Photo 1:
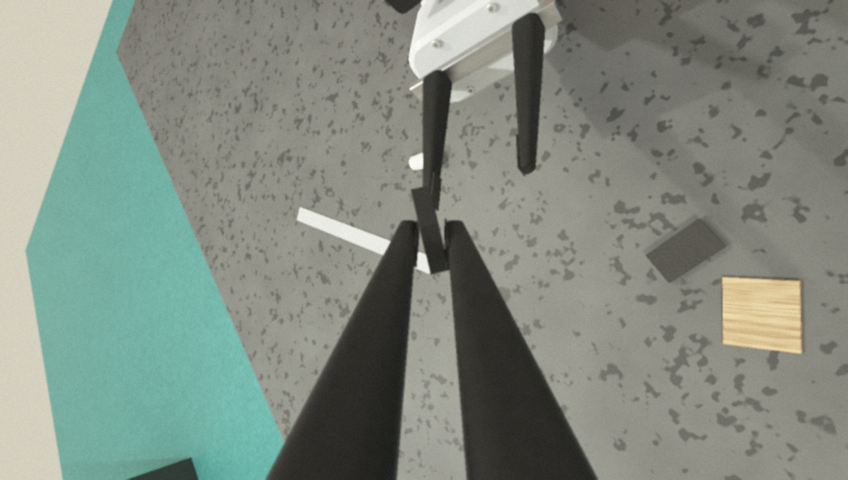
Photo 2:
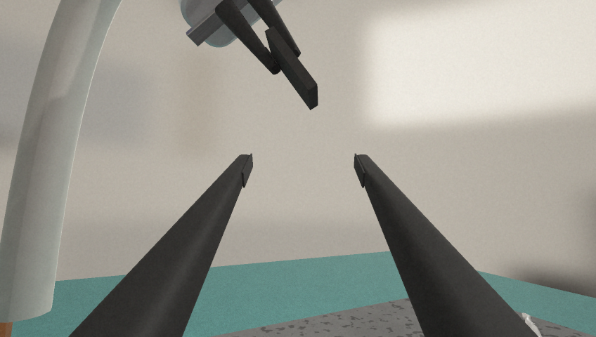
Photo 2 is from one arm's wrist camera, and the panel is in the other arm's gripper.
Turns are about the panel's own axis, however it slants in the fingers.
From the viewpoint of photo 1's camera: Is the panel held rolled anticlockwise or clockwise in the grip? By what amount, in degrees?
Anticlockwise, 13.2 degrees
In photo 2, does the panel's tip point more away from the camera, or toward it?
Toward
